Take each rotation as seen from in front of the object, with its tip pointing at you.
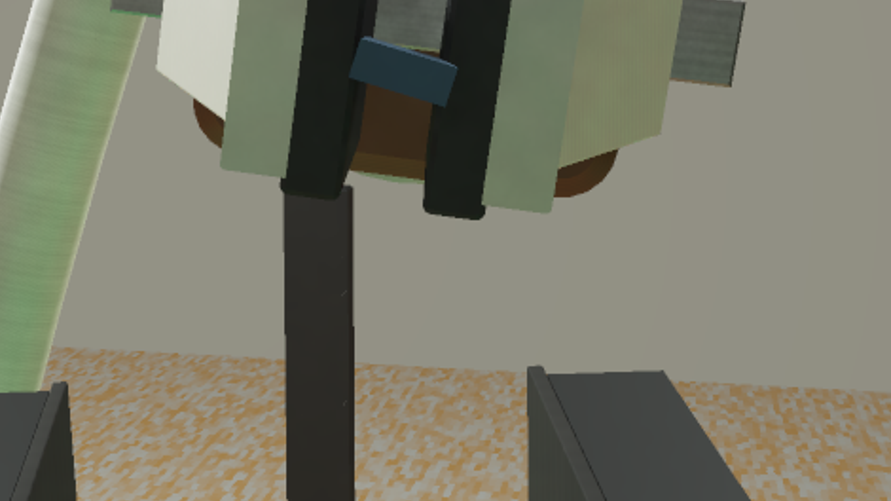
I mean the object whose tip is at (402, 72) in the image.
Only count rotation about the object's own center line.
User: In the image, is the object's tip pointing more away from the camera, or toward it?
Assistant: toward
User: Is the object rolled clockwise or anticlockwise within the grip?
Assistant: clockwise
